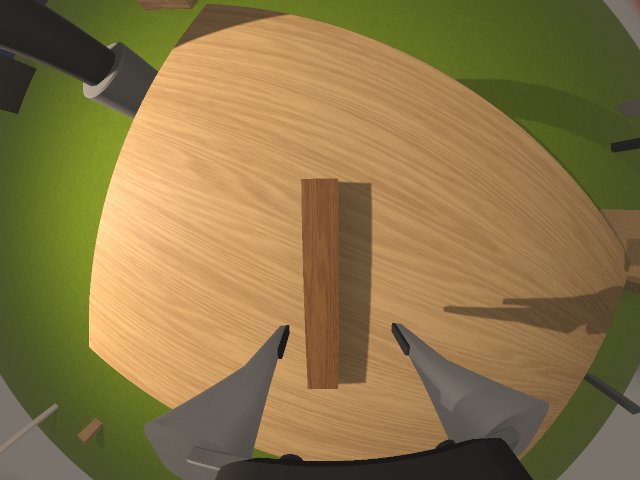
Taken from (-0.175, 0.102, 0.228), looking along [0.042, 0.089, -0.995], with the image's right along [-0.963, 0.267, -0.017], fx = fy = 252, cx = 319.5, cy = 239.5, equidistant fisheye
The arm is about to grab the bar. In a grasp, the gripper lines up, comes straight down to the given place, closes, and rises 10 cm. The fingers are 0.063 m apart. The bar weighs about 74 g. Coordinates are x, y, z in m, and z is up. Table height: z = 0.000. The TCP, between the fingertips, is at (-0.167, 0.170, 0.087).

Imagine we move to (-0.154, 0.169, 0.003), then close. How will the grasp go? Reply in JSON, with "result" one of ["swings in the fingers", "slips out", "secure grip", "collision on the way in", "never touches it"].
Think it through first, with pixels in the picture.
Open fingertips: (287, 291) and (354, 291)
Their height above the table: 0.003 m
Way in: clear.
The fingers overlap it by 0.018 m from their tips.
Width at the pads: 0.029 m
Once gripped, the pads press on it head-on.
Weight: about 74 g
Center of mass: (321, 294), 0.000 m horizontally from the middle of where it's gripped
The pads can hold that.
Answer: {"result": "secure grip"}
